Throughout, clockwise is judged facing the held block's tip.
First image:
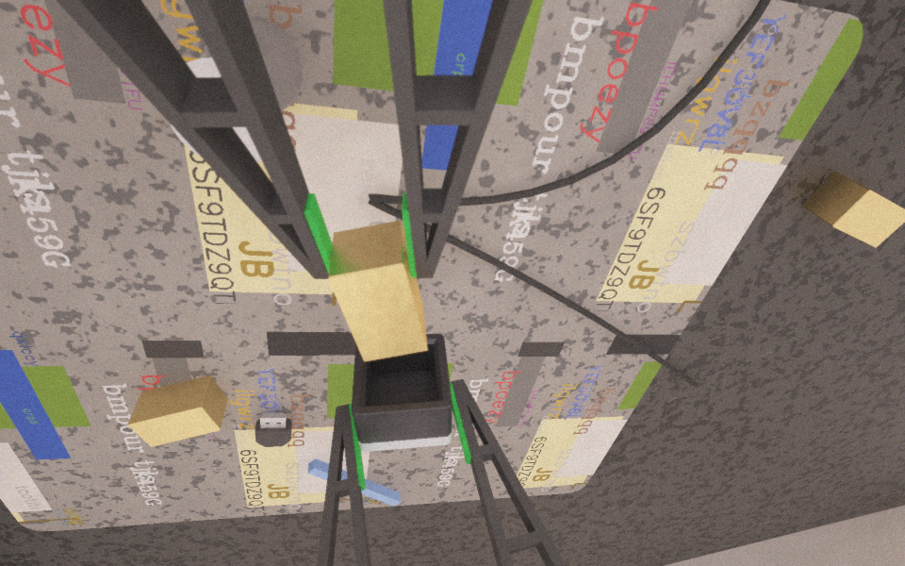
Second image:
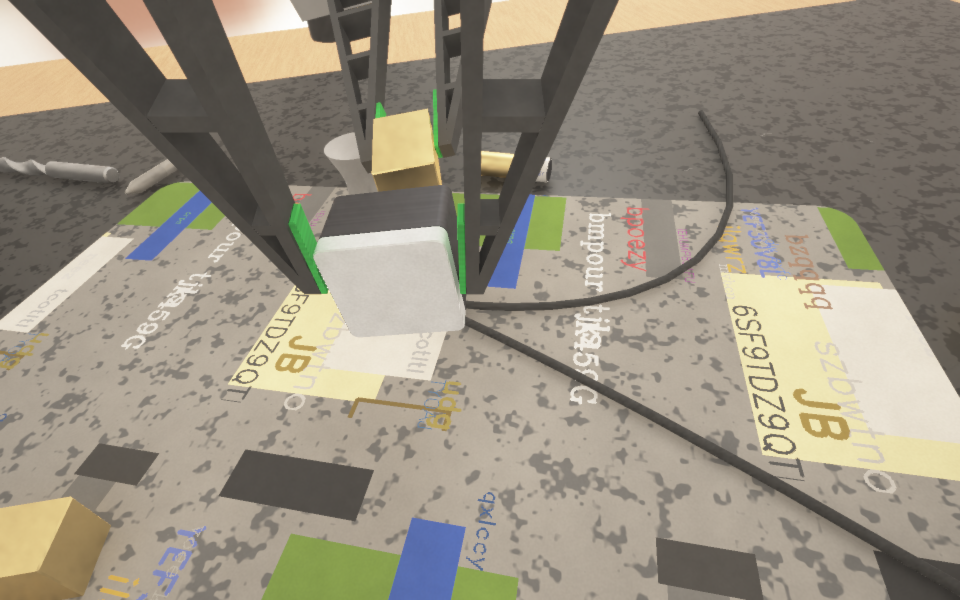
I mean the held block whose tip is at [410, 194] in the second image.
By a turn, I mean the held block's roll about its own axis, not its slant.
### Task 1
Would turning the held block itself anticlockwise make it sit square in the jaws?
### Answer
Yes

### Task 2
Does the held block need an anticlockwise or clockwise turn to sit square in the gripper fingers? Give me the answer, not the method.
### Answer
Anticlockwise

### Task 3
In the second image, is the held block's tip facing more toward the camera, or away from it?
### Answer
Toward
